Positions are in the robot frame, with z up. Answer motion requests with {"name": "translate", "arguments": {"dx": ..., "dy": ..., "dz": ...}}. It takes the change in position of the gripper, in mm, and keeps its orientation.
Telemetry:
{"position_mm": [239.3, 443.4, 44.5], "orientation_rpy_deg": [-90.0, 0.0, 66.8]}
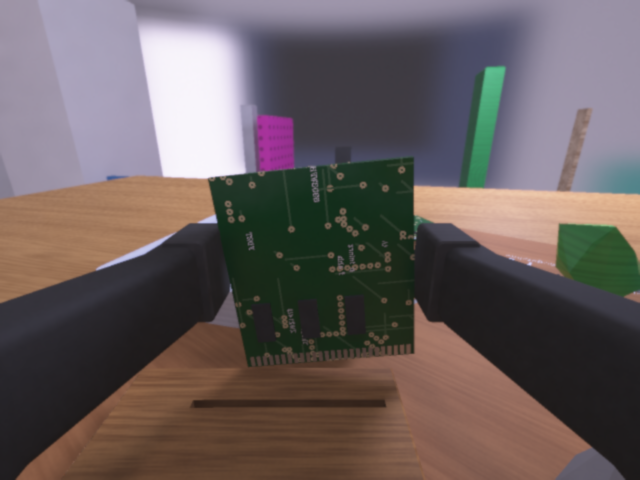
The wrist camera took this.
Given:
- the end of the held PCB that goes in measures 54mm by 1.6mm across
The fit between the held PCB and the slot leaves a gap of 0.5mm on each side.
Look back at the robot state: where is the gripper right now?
[239.3, 443.4, 44.5]
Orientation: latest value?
[-90.0, 0.0, 66.8]
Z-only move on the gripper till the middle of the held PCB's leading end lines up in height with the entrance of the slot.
{"name": "translate", "arguments": {"dx": 0.0, "dy": 0.0, "dz": -2.8}}
